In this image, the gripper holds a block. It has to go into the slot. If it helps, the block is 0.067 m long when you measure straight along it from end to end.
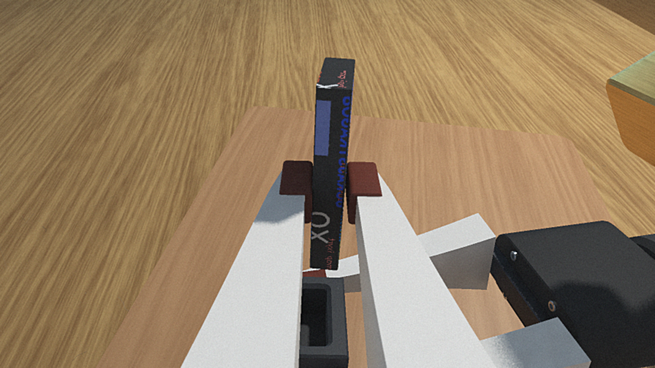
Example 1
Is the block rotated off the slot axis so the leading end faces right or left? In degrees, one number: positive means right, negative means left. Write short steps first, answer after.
Leading end at (327, 242)
50 mm back along its center line: (334, 122)
If it were straight, that would be at (334, 122)
The difference has a component of 0.0 px left
At about 3.04 px/mm, that's 0.0 / 3.04 = 0.0 mm
Its back end leans asin(0.0 / 50) = 0° that way
Answer: 0

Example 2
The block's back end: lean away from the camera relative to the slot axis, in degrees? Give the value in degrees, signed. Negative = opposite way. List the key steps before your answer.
Leading end at (327, 242)
50 mm back along its center line: (334, 122)
If it were straight, that would be at (334, 122)
The difference has a component of 0.0 px closer to the camera
At about 1.21 px/mm, that's 0.0 / 1.21 = 0.0 mm
Its back end leans asin(0.0 / 50) = 0° that way
Answer: 0

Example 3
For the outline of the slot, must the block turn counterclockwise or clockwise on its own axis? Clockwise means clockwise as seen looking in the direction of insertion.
Counterclockwise

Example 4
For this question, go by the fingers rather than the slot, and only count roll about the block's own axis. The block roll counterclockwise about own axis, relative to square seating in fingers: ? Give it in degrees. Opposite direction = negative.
-6

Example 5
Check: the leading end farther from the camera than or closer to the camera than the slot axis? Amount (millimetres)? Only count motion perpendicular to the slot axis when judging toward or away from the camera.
4.5 mm closer

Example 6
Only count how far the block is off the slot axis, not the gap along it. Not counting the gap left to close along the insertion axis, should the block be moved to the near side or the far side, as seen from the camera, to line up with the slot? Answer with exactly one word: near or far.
far

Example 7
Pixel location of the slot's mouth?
(313, 312)

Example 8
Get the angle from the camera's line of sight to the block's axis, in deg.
52

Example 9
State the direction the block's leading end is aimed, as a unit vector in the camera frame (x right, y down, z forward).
[-0.05, 0.86, 0.51]

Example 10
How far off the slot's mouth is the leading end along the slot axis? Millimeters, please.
43.1 mm

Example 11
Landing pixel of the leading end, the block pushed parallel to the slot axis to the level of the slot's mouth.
(322, 320)
